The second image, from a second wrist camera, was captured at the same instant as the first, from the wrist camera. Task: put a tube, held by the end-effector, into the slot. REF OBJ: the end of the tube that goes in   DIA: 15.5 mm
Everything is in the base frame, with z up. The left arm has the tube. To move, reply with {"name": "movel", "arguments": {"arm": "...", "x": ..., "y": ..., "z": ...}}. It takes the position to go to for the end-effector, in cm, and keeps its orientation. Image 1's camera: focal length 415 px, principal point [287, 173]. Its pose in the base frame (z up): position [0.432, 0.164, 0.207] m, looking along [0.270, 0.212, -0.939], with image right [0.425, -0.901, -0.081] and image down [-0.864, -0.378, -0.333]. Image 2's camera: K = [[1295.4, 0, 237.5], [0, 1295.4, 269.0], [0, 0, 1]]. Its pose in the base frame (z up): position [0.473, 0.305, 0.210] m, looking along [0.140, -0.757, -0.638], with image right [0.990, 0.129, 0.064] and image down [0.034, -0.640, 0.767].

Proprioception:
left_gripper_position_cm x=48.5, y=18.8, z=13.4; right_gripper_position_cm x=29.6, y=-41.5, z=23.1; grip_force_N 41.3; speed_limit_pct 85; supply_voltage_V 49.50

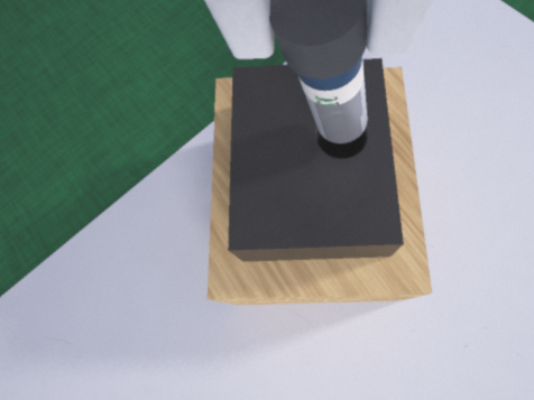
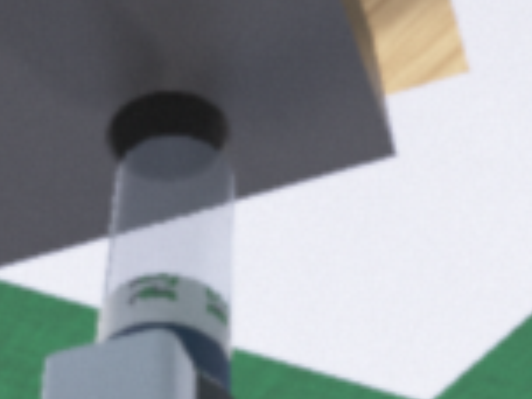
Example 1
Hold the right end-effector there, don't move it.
{"name": "movel", "arguments": {"arm": "right", "x": 29.6, "y": -41.5, "z": 23.1}}
